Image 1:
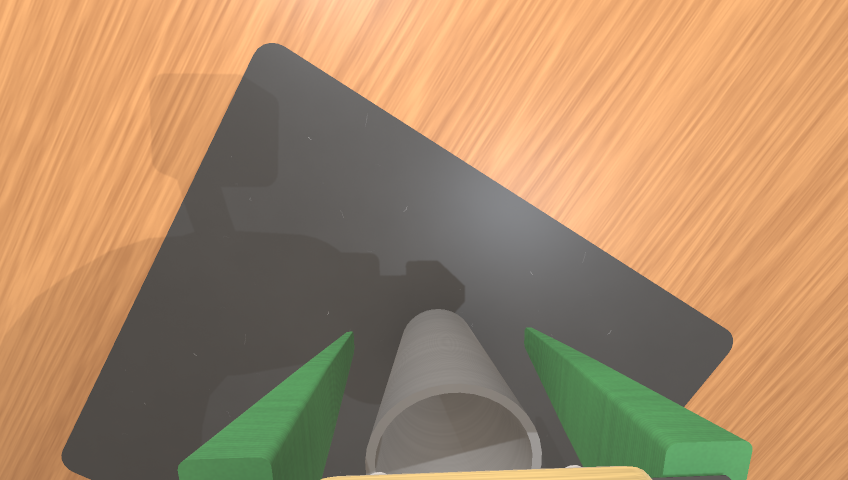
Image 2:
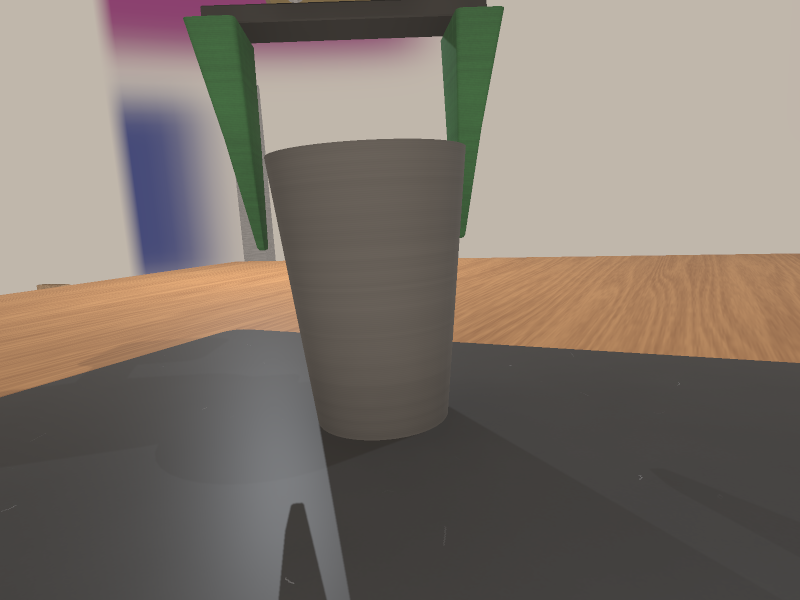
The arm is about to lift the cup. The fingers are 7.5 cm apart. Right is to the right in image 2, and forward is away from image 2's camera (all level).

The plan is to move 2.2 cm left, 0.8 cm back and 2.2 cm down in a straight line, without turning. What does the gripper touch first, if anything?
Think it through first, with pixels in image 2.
Path of the gripper's tip: (362, 243) to (308, 305)
Height above the table: 5.8 cm to 3.6 cm
After 1.3 cm, a finger hits the cup at (436, 155).
Answer: The cup
